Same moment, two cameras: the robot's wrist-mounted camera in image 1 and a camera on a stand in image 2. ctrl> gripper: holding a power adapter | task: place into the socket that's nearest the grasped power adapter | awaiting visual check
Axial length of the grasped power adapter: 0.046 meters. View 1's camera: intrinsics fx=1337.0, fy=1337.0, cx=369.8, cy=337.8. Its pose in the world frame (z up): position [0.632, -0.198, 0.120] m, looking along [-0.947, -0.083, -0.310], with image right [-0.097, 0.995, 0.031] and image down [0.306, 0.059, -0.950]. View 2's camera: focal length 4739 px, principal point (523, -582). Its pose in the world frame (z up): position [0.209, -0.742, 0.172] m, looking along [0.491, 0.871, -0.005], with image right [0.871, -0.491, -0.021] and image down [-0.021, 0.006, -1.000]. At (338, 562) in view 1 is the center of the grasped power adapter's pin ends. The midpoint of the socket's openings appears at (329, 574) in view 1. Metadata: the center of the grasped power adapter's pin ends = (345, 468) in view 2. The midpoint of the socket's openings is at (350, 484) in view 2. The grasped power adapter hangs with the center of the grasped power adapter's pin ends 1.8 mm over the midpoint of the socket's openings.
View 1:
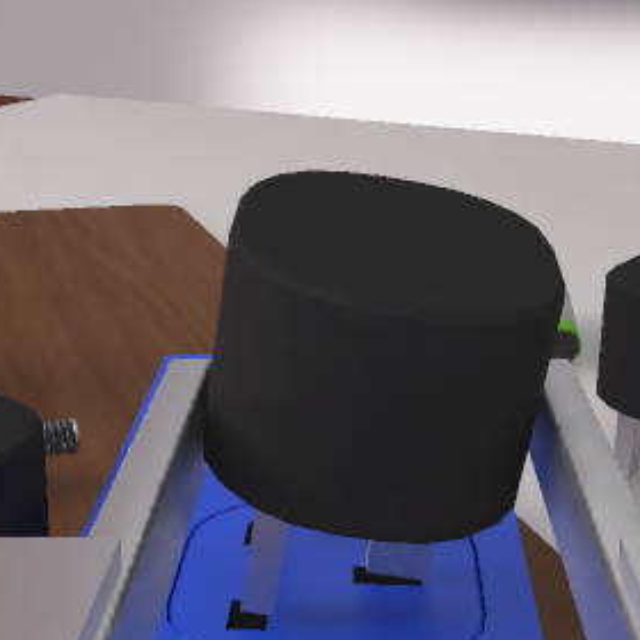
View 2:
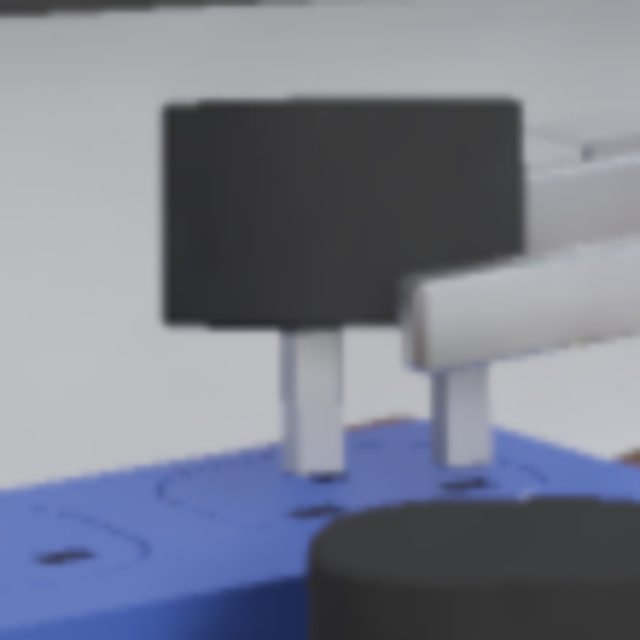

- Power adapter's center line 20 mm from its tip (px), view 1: (363, 427)
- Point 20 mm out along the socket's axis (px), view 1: (332, 431)
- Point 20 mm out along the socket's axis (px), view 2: (347, 324)
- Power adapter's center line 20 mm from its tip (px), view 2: (344, 306)
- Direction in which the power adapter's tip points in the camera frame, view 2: [0.02, 0.99, -0.16]
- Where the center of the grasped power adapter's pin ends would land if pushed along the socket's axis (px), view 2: (346, 483)
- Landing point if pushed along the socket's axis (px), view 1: (338, 574)
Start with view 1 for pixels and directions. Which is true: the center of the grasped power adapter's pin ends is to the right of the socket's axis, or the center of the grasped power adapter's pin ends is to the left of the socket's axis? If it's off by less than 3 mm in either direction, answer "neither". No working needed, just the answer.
neither
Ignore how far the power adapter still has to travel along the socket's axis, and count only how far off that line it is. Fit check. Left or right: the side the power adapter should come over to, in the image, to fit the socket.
Left
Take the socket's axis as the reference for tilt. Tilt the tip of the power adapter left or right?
Right
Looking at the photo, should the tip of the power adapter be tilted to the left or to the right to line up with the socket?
To the right.
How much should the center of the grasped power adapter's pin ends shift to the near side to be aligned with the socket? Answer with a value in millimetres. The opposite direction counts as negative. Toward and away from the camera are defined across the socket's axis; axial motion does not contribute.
0.0
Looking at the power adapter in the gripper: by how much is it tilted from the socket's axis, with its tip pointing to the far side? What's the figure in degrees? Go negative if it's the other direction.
+6
